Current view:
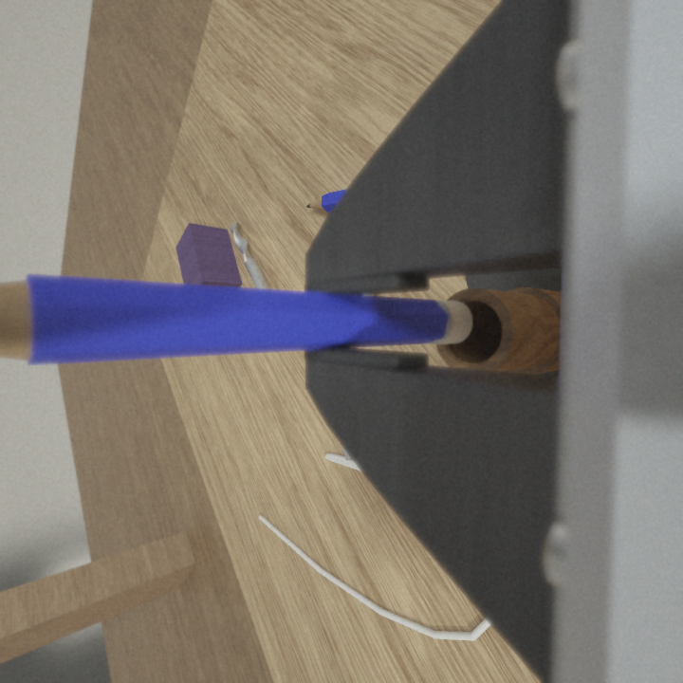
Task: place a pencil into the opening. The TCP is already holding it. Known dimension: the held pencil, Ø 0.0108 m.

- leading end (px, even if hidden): (455, 322)
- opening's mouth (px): (470, 332)
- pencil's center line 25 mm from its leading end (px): (391, 321)
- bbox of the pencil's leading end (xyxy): [441, 305, 471, 339]
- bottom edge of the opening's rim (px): (470, 363)
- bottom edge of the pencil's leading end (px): (455, 339)
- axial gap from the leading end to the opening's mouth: 1.2 mm
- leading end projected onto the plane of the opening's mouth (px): (458, 322)
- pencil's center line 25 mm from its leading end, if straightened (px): (391, 321)

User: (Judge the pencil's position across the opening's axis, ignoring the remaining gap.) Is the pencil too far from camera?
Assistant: Yes

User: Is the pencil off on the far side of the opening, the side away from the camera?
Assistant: Yes

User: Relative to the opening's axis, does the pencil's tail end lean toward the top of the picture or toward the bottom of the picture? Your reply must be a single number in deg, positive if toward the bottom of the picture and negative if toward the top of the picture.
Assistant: 0

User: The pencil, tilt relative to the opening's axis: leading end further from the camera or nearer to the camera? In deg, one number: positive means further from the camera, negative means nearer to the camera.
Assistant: 0
